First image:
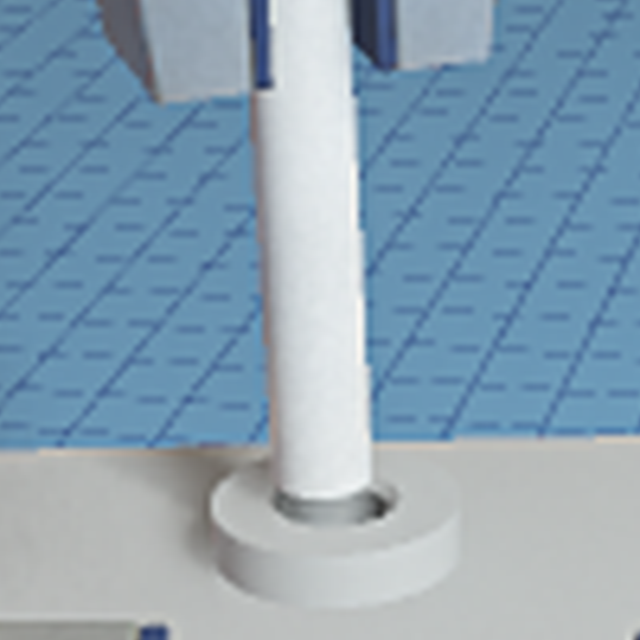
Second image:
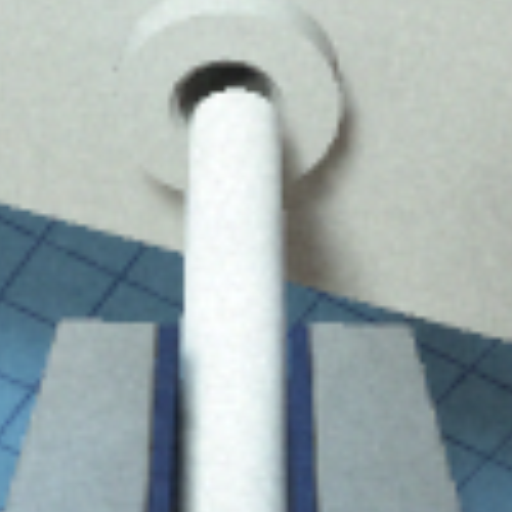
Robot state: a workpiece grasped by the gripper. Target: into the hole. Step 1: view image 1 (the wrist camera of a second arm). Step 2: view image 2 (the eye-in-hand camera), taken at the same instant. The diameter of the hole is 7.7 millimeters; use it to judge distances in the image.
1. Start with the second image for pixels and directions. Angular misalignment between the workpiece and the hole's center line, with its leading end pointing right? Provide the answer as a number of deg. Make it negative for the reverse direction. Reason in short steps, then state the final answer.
Leading end at (235, 127)
30 mm back along its center line: (233, 379)
If it were straight, that would be at (230, 379)
The difference has a component of 3.3 px right
At about 14.68 px/mm, that's 3.3 / 14.68 = 0.2 mm
Its rear end leans asin(0.2 / 30) = 0° that way
So: 0
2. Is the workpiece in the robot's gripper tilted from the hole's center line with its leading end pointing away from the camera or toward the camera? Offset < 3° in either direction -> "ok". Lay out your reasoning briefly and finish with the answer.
Leading end at (235, 127)
30 mm back along its center line: (233, 379)
If it were straight, that would be at (230, 379)
The difference has a component of 0.2 px toward the camera
At about 10.88 px/mm, that's 0.2 / 10.88 = 0.0 mm
Its rear end leans asin(0.0 / 30) = 0° that way
So: ok
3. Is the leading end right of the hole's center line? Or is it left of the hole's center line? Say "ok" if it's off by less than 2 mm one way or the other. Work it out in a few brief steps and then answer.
Leading end at (235, 127), hole at (226, 108)
Gap along the axis ≈ 1.6 mm
Pushed straight in, it lands at (235, 115)
Its miss has a component of 9.5 px right
Scale that way ≈ 12.35 px/mm
Offset = 9.5 / 12.35 = 0.8 mm
So: ok
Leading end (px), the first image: (322, 477)
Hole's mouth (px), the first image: (335, 498)
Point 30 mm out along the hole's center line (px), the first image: (317, 107)
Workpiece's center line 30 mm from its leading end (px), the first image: (300, 83)
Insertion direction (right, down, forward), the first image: [0.05, 0.91, 0.42]
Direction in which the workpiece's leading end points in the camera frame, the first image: [0.06, 0.90, 0.42]
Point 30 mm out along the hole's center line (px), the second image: (219, 356)
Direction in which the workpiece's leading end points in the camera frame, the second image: [0.04, -0.60, 0.80]
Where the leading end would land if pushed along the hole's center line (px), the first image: (322, 496)
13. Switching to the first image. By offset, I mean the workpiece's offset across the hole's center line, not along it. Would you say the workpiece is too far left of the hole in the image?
Yes
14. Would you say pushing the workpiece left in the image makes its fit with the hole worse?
Yes
